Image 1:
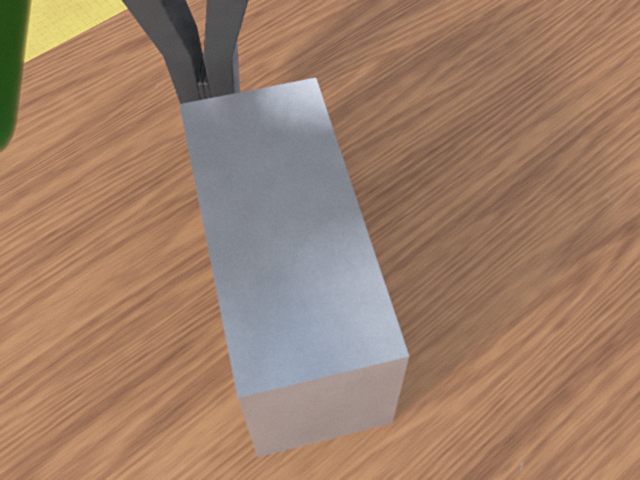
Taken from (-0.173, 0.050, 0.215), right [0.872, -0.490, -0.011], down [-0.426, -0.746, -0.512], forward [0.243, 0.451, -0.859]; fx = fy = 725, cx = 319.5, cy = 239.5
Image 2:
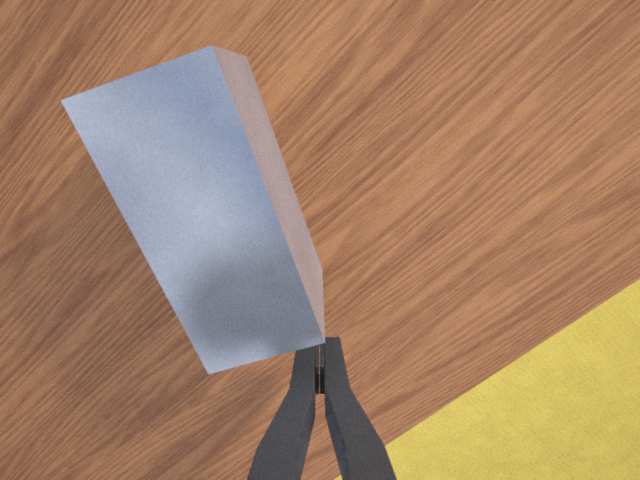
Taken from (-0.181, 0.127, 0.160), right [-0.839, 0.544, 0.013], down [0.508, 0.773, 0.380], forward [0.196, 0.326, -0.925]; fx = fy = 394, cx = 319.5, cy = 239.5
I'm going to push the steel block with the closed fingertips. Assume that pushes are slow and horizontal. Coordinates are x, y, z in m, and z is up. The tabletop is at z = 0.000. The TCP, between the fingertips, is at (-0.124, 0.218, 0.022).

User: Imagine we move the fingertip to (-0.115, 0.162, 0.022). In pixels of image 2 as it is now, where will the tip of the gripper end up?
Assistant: (220, 262)

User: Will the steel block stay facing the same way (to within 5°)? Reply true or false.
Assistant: false
